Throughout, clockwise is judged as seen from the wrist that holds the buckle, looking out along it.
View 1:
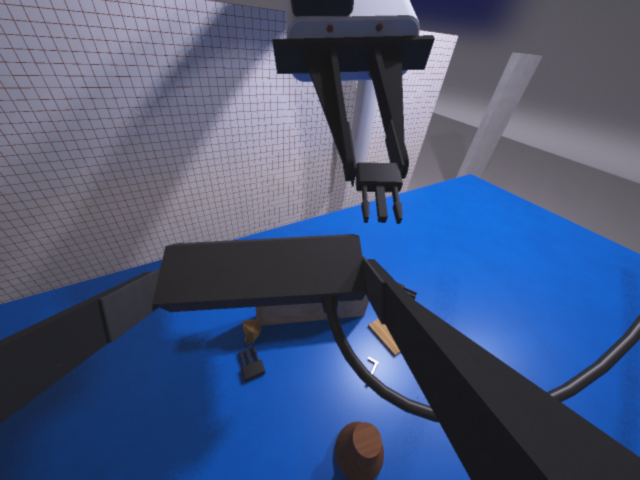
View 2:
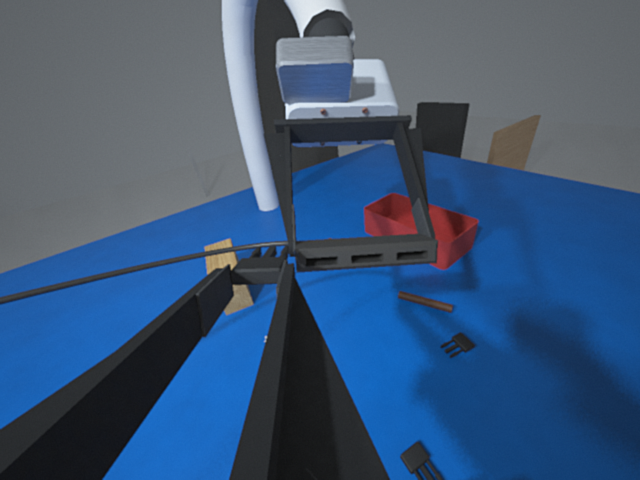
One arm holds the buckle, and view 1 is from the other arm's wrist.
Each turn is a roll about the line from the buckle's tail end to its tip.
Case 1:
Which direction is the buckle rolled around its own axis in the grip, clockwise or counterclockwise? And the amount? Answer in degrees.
counterclockwise, 0.3 degrees

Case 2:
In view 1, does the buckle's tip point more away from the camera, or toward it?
toward
